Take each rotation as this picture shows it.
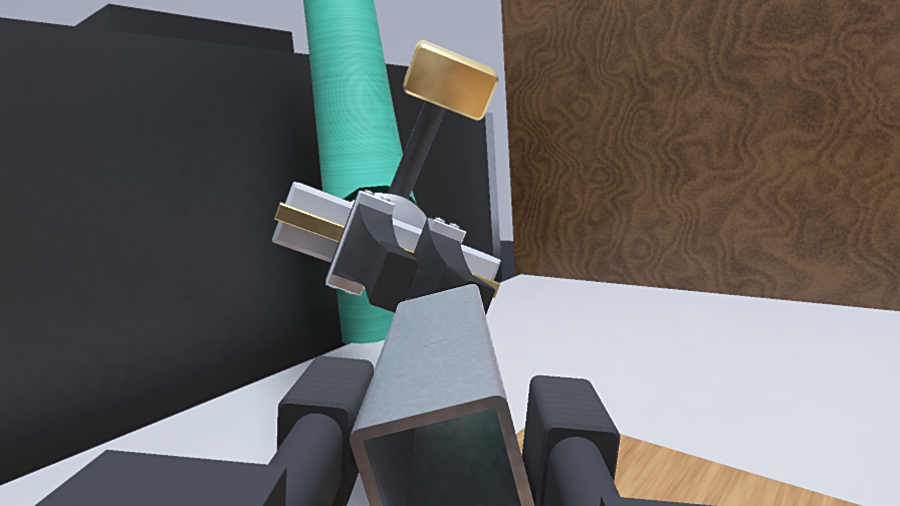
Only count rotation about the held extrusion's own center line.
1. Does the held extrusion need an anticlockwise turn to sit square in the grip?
No
